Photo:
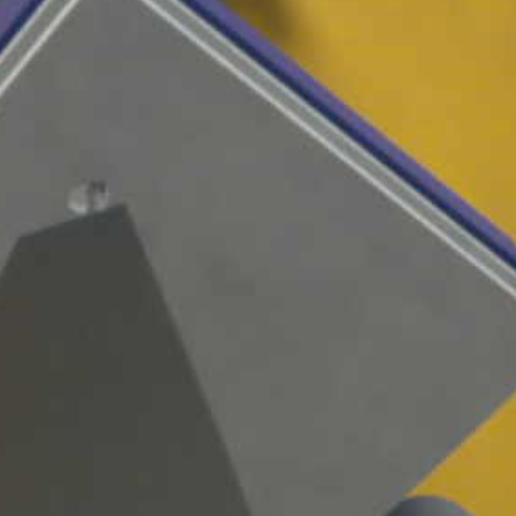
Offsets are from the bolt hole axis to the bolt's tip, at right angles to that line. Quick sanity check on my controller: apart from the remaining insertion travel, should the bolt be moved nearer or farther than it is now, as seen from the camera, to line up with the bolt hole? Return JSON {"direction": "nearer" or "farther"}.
{"direction": "farther"}

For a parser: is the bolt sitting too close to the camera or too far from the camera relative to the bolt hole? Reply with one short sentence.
It is too close to the camera.

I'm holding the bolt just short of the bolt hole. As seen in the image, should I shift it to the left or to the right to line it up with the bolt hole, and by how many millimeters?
To the left, 2.3 mm
